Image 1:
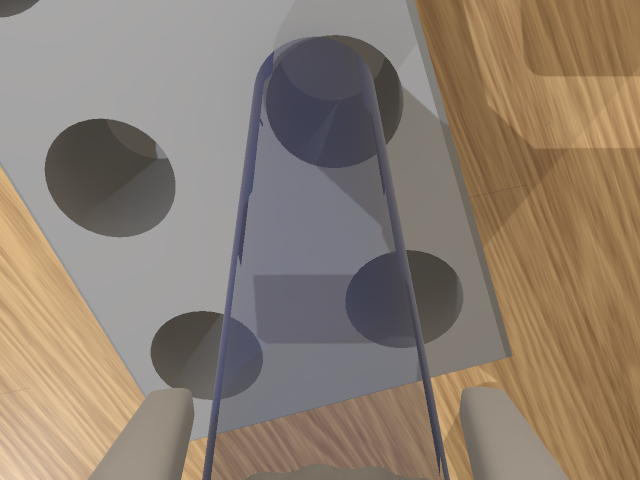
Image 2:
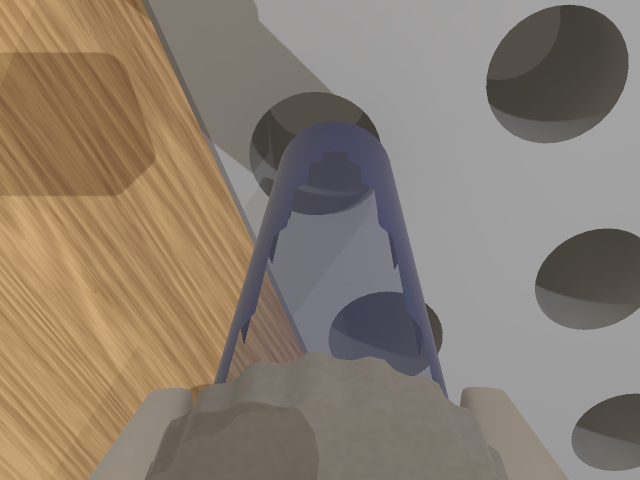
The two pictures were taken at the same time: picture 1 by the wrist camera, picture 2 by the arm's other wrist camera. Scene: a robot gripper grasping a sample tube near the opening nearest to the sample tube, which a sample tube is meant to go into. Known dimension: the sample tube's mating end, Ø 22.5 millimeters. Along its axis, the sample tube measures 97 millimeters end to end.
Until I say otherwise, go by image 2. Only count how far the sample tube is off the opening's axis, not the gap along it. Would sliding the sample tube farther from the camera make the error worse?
Yes

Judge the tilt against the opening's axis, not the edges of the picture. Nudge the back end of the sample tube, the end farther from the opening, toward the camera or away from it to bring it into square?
Away from it

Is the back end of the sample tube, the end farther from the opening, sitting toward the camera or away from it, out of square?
Toward the camera

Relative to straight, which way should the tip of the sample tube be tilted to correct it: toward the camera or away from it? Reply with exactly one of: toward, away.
toward

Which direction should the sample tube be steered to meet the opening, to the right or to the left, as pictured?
It should be steered to the left.

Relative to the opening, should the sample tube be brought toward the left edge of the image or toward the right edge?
It should be brought toward the left edge.
